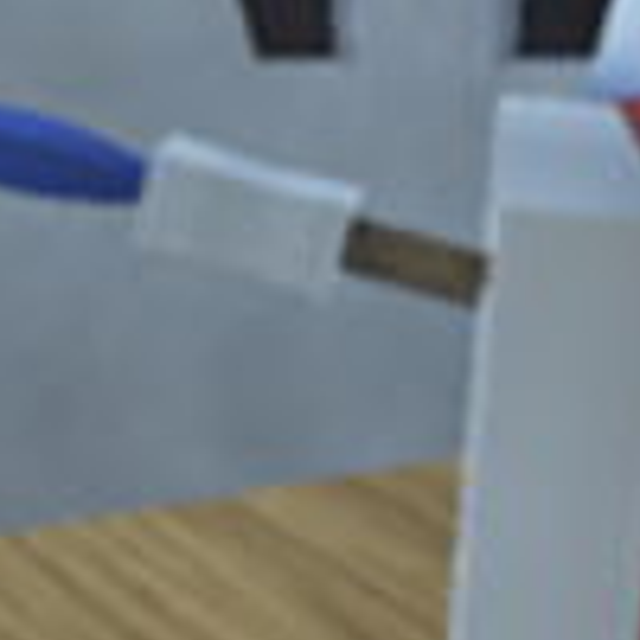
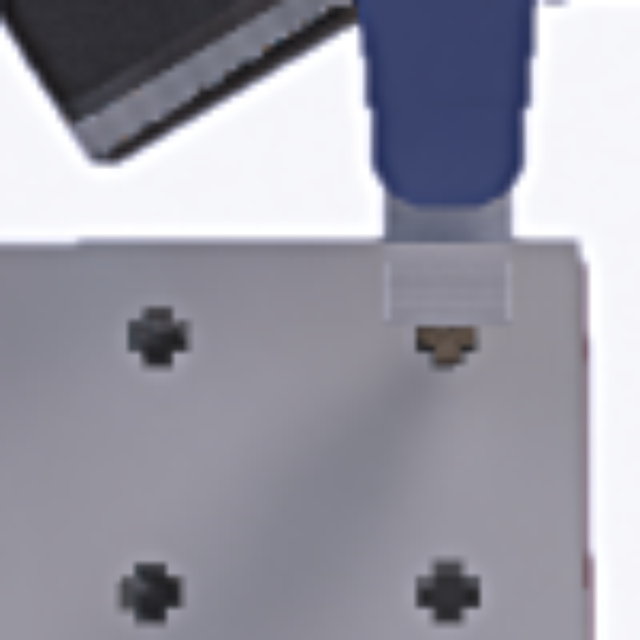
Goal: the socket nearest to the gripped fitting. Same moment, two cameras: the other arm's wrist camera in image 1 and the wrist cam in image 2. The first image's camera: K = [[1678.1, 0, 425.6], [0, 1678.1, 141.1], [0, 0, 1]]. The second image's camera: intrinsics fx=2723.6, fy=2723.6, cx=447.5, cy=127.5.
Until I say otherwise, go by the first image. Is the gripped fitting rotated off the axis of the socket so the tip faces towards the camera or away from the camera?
Away

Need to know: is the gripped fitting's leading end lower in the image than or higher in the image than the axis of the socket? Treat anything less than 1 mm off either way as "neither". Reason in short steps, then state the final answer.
Tip at (484,282), socket at (490,282)
Gap along the axis ≈ 0.4 mm
Pushed straight in, it lands at (490,282)
Its miss has a component of 0.7 px down in the image
Scale that way ≈ 14.16 px/mm
Offset = 0.7 / 14.16 = 0.0 mm
=> neither

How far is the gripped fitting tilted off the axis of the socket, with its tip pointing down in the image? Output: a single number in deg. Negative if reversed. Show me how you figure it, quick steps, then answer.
Tip at (484,282)
30 mm back along its center line: (77,166)
If it were straight, that would be at (65,242)
The difference has a component of 77.2 px up in the image
At about 14.09 px/mm, that's 77.2 / 14.09 = 5.5 mm
Its rear end leans asin(5.5 / 30) = 11° that way, so its tip points down in the image
=> 11
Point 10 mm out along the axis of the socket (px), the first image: (350,268)
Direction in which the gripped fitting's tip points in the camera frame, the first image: [0.96, 0.27, 0.00]
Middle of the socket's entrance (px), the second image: (447,336)
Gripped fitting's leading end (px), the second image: (448,335)
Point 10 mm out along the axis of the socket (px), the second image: (447,309)
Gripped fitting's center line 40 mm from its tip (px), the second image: (448,83)
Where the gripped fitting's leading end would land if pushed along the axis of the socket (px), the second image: (448,336)
